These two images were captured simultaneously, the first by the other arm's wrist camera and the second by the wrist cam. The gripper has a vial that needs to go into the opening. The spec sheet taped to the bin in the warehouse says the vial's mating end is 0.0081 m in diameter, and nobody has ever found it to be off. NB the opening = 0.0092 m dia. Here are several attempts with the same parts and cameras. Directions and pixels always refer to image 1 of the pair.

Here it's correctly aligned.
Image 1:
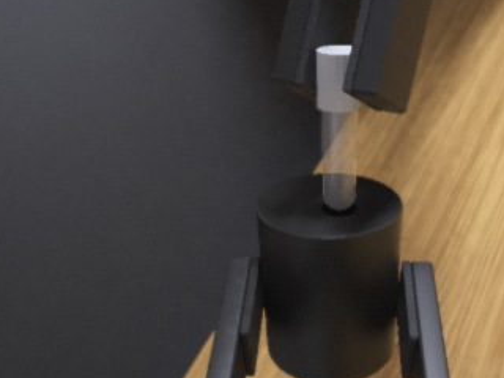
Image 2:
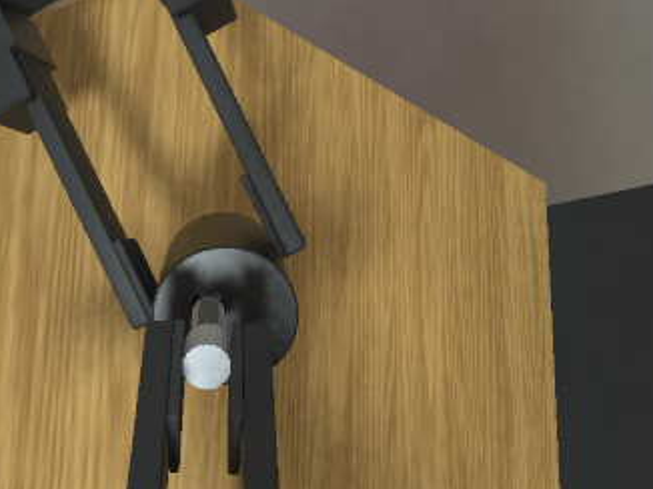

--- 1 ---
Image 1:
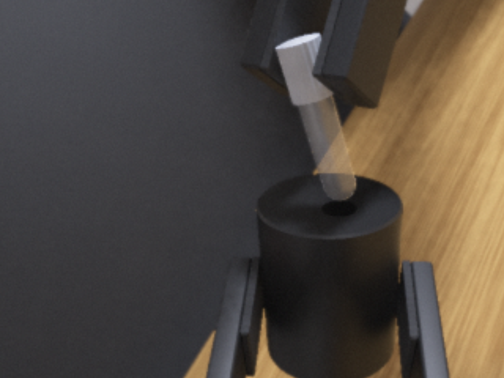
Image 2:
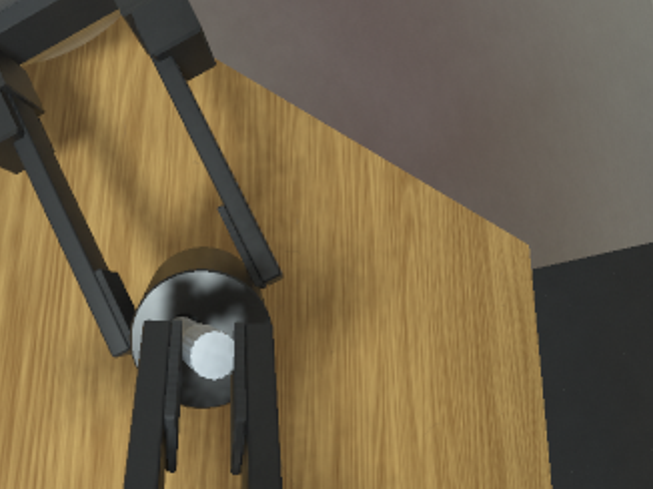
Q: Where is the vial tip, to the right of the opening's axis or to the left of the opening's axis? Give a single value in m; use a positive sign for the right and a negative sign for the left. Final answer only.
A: 0.001
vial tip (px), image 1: (343, 198)
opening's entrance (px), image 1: (339, 208)
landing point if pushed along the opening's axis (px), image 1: (343, 210)
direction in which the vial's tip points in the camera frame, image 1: [0.26, 0.85, 0.45]

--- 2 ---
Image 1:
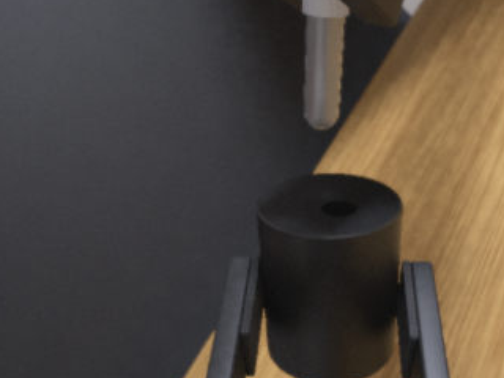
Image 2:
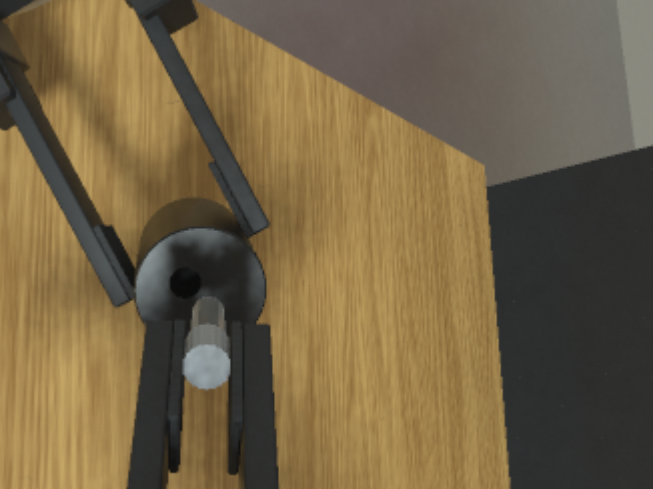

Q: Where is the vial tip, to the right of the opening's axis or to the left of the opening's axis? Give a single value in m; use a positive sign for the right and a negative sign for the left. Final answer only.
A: -0.004
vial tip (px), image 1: (320, 127)
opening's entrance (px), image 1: (339, 208)
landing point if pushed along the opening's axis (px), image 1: (322, 203)
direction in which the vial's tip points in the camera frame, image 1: [-0.05, 0.85, 0.52]
